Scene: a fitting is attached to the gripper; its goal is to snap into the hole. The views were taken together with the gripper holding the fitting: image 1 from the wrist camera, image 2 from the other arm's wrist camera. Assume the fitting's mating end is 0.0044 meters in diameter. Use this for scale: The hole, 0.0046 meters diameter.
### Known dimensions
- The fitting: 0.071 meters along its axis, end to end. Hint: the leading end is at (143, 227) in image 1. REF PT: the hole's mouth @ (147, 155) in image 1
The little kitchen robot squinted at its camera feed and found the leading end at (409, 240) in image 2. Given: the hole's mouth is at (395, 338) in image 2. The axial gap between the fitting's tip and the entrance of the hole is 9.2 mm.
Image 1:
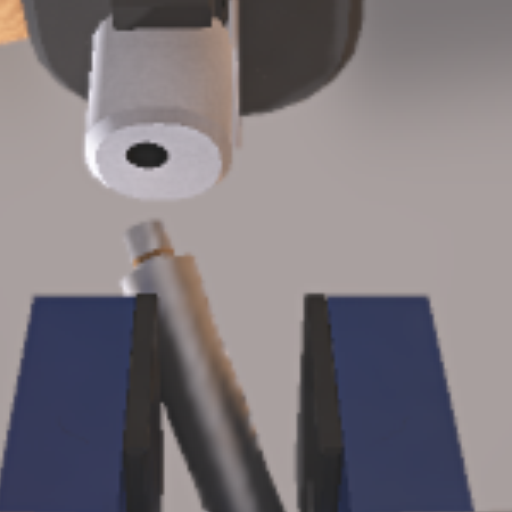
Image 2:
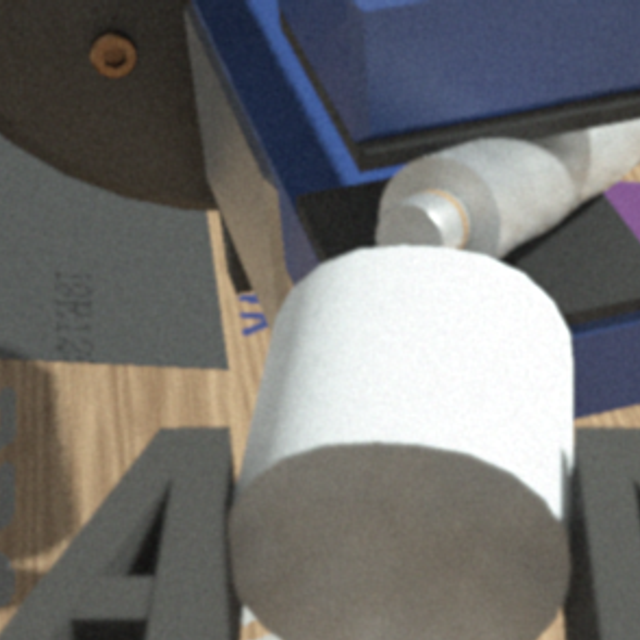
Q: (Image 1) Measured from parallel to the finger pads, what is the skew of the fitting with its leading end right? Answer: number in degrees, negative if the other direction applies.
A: -20
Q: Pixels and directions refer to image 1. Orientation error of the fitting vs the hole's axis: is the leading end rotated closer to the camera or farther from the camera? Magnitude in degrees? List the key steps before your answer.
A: If it were straight, the fitting would be seen about 57° from end-on
It's seen about 75° from end-on
Its tail end leans 75 - 57 = 18° farther from the camera, so its leading end points closer to the camera
Final answer: closer, 18°
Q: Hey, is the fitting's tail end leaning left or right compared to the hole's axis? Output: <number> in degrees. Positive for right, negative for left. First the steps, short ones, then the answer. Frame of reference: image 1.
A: Leading end at (143, 227)
20 mm back along its center line: (208, 413)
If it were straight, that would be at (136, 406)
The difference has a component of 74.3 px right
At about 10.41 px/mm, that's 74.3 / 10.41 = 7.1 mm
Its tail end leans asin(7.1 / 20) = 21° that way, so its leading end points left
Final answer: 21
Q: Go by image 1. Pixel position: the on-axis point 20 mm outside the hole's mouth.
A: (140, 320)
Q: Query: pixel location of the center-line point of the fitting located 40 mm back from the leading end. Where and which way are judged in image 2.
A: (603, 131)
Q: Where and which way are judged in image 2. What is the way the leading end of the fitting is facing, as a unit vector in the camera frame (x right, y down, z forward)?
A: [-0.39, 0.39, -0.83]
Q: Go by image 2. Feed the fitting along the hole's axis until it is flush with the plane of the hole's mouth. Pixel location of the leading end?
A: (395, 337)
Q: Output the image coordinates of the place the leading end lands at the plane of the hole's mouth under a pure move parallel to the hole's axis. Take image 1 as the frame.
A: (146, 155)
